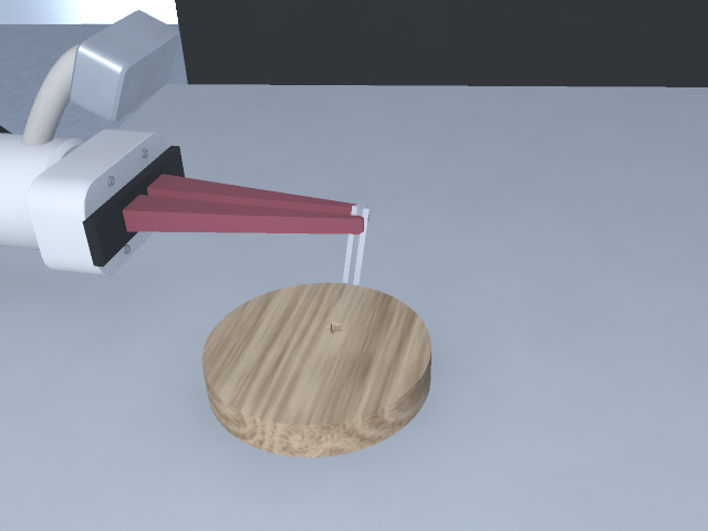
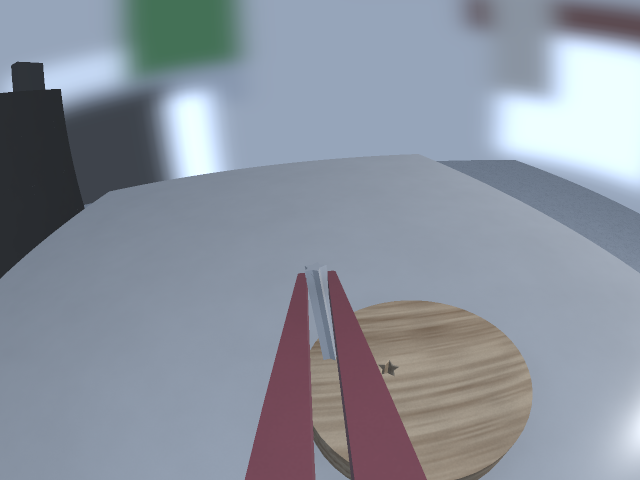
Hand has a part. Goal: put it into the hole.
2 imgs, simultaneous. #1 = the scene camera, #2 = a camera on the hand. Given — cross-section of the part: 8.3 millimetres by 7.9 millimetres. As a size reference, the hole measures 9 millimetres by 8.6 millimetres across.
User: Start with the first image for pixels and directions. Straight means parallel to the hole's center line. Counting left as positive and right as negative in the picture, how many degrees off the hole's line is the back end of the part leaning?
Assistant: -9.1°

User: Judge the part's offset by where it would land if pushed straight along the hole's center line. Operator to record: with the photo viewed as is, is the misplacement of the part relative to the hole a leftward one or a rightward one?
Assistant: Rightward

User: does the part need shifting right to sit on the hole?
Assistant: no

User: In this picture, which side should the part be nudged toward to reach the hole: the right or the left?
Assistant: It should be nudged toward the left.

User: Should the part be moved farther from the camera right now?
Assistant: No

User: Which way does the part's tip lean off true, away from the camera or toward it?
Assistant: Toward

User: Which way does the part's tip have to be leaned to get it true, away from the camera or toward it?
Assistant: Away
